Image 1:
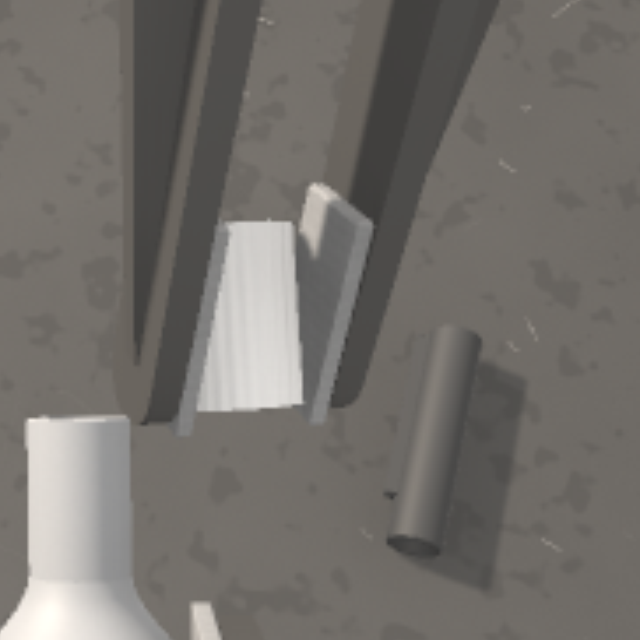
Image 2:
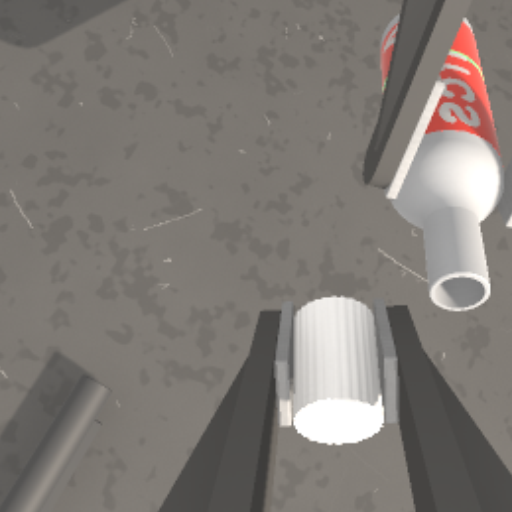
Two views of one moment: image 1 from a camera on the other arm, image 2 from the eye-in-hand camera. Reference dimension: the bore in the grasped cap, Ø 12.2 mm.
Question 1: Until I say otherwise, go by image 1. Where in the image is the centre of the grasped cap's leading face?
(237, 406)
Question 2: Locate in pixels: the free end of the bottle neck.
(78, 417)
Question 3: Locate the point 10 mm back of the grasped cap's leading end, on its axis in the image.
(232, 325)
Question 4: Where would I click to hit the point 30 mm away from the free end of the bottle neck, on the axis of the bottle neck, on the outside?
(74, 145)
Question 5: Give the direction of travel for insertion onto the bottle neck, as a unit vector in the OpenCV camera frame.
[0.02, 1.00, 0.02]
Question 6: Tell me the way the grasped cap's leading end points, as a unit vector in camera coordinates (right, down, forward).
[0.07, 1.00, 0.04]
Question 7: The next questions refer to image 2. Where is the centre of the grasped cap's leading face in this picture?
(334, 321)
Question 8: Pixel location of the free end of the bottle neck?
(459, 292)
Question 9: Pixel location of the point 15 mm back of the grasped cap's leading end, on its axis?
(337, 388)
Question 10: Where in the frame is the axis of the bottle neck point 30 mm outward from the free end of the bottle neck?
(479, 443)
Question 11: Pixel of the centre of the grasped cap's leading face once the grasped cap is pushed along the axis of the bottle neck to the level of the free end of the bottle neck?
(334, 319)
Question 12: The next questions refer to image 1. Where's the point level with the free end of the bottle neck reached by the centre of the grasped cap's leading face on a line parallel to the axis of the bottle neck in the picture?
(237, 411)
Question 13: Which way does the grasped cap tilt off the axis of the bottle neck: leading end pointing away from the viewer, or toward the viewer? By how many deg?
1 degree away
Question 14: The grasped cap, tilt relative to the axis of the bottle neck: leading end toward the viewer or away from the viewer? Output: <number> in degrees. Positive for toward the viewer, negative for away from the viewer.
-1
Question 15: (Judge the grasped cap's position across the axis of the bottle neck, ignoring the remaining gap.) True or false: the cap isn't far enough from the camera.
False
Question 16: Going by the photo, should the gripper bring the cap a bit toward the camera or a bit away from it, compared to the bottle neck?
A bit toward the camera, 17 mm.
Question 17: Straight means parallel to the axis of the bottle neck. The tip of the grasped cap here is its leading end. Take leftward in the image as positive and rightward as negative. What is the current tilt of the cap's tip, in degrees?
-3°
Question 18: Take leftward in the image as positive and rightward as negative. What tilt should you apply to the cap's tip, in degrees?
3°
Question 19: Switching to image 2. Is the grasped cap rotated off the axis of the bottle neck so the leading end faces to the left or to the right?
Left
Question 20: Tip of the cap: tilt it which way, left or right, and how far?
3° to the right
